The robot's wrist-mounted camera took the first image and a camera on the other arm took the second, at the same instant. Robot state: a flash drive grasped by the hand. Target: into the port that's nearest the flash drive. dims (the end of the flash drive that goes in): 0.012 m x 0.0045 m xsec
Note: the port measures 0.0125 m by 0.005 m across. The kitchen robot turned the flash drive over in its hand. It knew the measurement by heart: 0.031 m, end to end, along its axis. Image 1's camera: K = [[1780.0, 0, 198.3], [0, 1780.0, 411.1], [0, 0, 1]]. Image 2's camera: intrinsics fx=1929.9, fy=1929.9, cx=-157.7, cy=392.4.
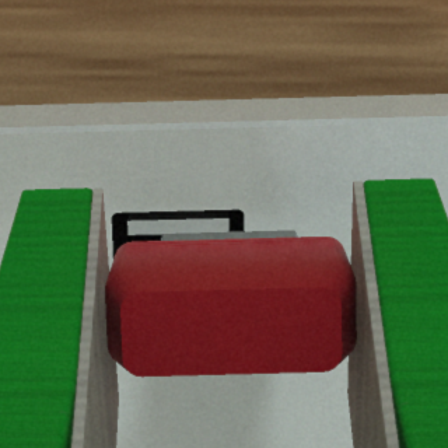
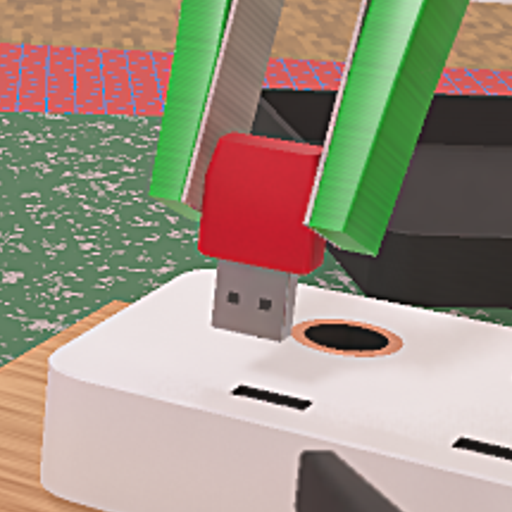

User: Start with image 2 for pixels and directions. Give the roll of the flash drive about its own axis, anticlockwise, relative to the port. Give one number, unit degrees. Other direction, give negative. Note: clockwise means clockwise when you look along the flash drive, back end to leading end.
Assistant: 0.1

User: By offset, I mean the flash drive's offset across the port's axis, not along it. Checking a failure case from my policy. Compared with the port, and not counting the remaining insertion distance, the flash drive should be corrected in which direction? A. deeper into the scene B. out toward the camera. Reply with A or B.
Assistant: B

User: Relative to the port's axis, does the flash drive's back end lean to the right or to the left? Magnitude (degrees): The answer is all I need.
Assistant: 0.0°

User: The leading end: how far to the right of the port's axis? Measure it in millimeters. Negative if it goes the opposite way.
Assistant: -4

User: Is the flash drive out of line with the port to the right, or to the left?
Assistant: left

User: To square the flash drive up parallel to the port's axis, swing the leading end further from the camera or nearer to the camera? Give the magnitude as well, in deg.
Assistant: 0.0°
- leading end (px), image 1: [229, 256]
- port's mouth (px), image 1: [178, 237]
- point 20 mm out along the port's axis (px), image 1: [172, 277]
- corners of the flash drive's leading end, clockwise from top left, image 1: [161, 233], [296, 229], [297, 279], [163, 283]
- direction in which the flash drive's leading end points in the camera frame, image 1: [0.01, -0.26, 0.96]
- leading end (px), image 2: [250, 331]
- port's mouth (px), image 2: [271, 397]
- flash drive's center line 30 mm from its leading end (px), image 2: [272, 148]
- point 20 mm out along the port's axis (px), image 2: [286, 278]
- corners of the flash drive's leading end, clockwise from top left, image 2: [209, 327], [220, 320], [291, 335], [281, 343]
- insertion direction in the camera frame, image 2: [-0.03, 0.93, 0.37]
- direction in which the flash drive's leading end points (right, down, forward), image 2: [-0.03, 0.93, 0.37]
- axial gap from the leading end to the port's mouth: 10 mm
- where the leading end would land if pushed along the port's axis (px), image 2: [243, 390]
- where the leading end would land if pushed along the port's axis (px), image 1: [229, 237]
